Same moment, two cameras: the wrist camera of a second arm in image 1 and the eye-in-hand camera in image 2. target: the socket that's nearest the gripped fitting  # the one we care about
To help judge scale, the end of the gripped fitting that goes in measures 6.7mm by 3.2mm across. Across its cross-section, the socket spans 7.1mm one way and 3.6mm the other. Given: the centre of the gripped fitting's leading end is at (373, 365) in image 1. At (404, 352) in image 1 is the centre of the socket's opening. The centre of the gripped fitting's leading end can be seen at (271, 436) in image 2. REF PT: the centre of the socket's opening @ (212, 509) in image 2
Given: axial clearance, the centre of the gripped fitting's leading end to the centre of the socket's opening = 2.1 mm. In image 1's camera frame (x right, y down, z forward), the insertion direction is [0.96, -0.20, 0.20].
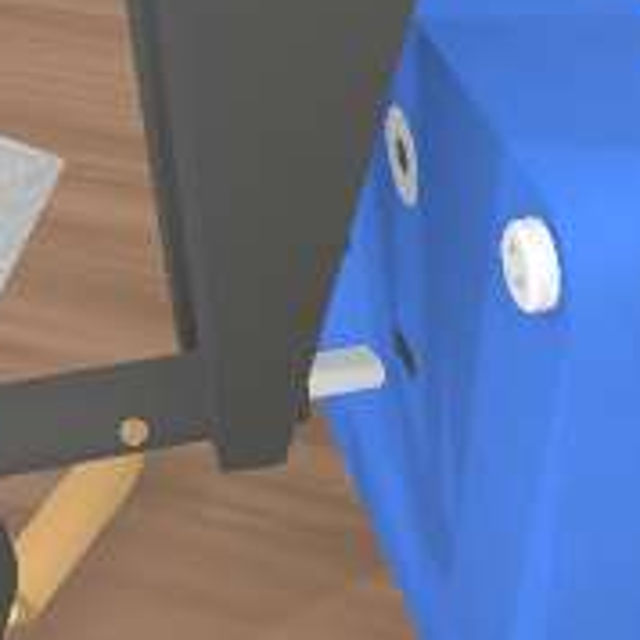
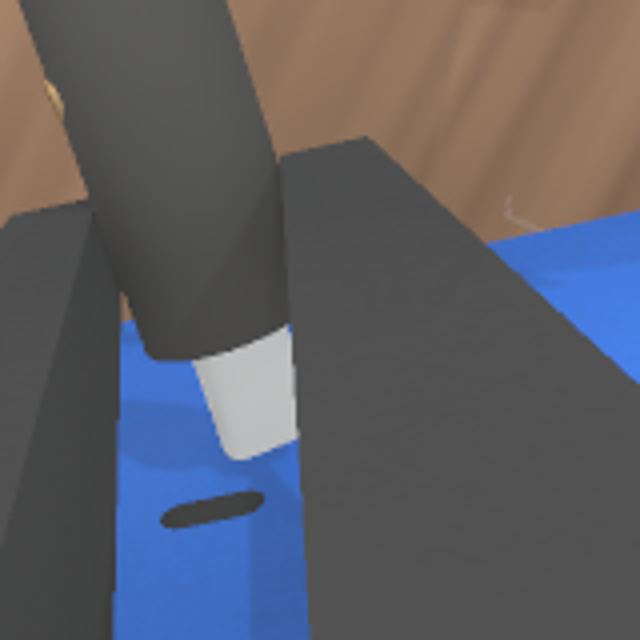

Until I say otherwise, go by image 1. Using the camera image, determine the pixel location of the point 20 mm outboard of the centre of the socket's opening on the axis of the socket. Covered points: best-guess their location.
(215, 391)

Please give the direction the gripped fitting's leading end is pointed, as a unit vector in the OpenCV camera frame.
[0.93, -0.17, 0.31]

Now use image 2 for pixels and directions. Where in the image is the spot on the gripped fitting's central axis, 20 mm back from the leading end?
(181, 172)

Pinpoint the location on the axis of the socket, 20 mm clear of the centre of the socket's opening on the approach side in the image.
(138, 225)

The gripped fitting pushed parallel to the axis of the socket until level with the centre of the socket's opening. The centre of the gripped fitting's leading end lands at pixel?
(278, 464)

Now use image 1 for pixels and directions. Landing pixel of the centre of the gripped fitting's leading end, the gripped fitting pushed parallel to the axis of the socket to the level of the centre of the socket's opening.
(392, 361)

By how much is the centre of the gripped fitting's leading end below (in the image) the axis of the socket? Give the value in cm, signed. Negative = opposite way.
0.06

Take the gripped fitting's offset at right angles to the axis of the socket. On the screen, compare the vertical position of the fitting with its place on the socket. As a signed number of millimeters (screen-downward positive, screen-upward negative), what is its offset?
+0.6 mm

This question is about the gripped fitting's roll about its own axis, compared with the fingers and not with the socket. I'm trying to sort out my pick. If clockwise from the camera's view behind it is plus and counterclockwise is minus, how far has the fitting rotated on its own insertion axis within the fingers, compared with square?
-15.5°

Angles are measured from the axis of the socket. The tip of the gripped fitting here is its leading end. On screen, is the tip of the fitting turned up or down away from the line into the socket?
down

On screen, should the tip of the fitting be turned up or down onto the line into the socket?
up

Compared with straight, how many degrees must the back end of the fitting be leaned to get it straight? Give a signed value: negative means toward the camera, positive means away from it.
+6.5°

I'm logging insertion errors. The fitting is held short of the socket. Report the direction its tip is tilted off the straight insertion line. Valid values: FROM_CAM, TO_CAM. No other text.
FROM_CAM

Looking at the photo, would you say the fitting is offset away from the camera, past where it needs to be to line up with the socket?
Yes

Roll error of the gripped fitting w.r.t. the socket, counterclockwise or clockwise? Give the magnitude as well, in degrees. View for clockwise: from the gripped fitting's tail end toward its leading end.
15.3° counterclockwise

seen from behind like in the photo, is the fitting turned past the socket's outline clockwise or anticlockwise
anticlockwise

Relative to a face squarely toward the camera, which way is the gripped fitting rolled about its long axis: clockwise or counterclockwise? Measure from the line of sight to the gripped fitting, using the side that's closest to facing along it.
clockwise
